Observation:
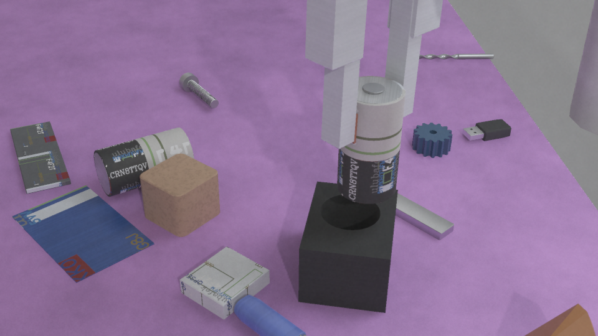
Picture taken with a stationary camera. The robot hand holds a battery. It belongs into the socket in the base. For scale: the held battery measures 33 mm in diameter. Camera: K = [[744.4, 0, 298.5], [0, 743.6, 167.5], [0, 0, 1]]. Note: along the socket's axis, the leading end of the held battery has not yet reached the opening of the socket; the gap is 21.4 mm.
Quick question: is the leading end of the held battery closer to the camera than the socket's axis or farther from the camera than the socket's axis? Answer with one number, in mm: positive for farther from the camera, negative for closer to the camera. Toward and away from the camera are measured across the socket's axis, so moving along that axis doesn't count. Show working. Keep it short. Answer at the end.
Lower end at [366, 187], socket at [350, 211]
Gap along the axis ≈ 21.4 mm
Pushed straight in, it lands at [364, 217]
Its miss has a component of 5.0 px closer to the camera
Scale that way ≈ 1.03 px/mm
Offset = 5.0 / 1.03 = 4.9 mm
Answer: -4.9
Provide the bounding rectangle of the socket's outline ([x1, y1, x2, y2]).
[320, 194, 380, 230]
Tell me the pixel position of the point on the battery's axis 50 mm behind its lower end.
[372, 108]
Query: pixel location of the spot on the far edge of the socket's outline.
[351, 194]
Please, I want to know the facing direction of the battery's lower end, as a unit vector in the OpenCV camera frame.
[-0.01, 0.84, 0.55]
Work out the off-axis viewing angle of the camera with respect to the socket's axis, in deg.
53 deg
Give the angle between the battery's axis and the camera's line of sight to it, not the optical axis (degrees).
55 deg
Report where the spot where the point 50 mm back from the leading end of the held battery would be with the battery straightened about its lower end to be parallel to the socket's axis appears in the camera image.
[372, 108]
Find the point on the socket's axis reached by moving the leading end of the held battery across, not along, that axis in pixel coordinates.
[352, 181]
